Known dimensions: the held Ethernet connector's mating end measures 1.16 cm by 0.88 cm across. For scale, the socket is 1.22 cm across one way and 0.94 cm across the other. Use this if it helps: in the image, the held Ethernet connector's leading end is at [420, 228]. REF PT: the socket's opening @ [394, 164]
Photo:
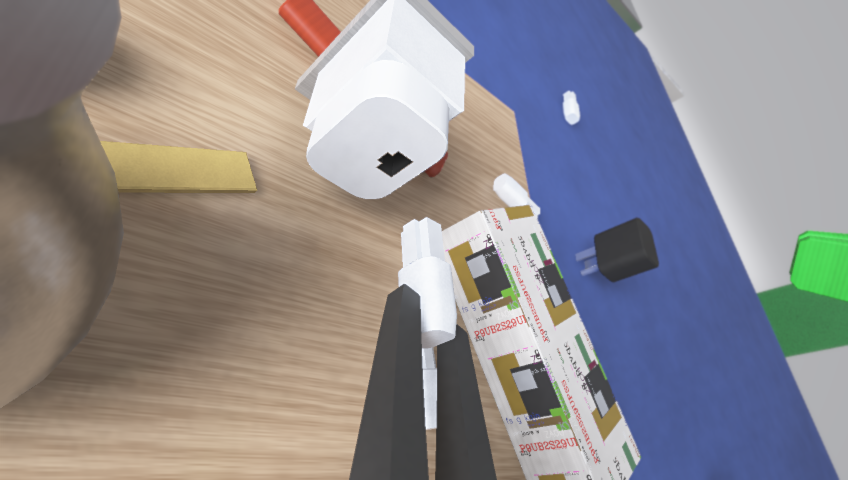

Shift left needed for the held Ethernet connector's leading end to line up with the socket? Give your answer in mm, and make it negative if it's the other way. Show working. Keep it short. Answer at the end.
Tip at [420, 228], socket at [394, 164]
Gap along the axis ≈ 33.9 mm
Pushed straight in, it lands at [426, 153]
Its miss has a component of 30.7 px right
Scale that way ≈ 2.71 px/mm
Offset = 30.7 / 2.71 = 11.3 mm
Answer: +11.3

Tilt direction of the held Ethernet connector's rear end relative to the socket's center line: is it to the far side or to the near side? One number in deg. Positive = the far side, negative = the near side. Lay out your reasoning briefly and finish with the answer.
If it were straight, the held Ethernet connector would be seen about 54° from end-on
It's seen about 56° from end-on
Its rear end leans 56 - 54 = 2° to the far side, so its tip points to the near side
Answer: +2

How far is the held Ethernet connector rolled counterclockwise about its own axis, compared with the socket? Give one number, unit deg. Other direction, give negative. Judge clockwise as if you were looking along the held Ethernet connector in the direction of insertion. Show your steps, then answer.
Across its tip, its midline runs from [408, 235] to [433, 220]
Matched to the socket, that would run from [408, 236] to [433, 220]
So it's rolled about 2° clockwise
Answer: -2

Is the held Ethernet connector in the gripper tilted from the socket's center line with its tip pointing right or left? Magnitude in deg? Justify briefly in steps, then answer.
Tip at [420, 228]
30 mm back along its center line: [428, 313]
If it were straight, that would be at [413, 312]
The difference has a component of 14.5 px right
At about 3.46 px/mm, that's 14.5 / 3.46 = 4.2 mm
Its rear end leans asin(4.2 / 30) = 8° that way, so its tip points left
Answer: left, 8 degrees

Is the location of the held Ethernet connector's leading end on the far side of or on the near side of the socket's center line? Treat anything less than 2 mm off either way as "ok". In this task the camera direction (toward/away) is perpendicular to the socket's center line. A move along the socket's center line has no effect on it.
near side

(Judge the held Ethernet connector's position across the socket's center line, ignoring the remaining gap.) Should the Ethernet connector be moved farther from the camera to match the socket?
Yes
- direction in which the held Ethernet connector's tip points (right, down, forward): [-0.08, -0.84, 0.54]
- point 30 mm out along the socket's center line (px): [386, 228]
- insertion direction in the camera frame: [0.06, -0.82, 0.57]
